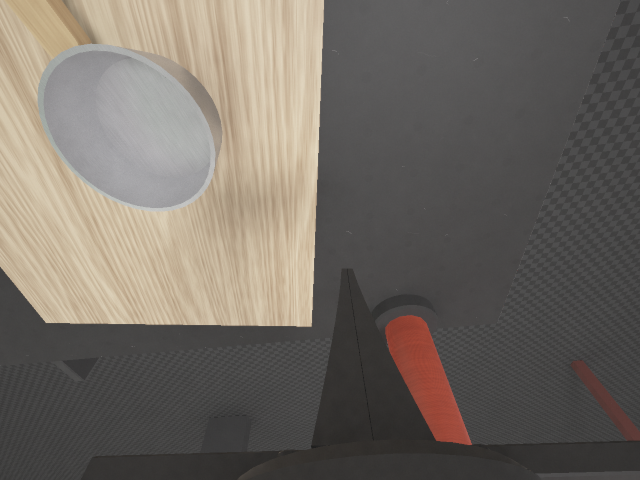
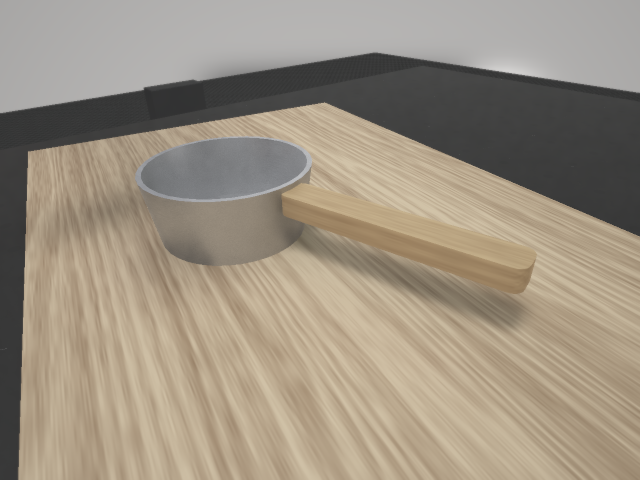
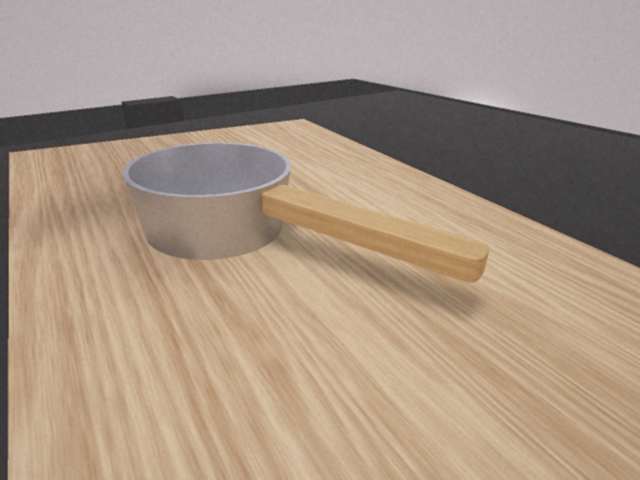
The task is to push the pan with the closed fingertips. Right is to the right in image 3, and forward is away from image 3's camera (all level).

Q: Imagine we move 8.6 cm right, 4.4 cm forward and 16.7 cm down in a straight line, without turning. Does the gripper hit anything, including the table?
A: Yes.
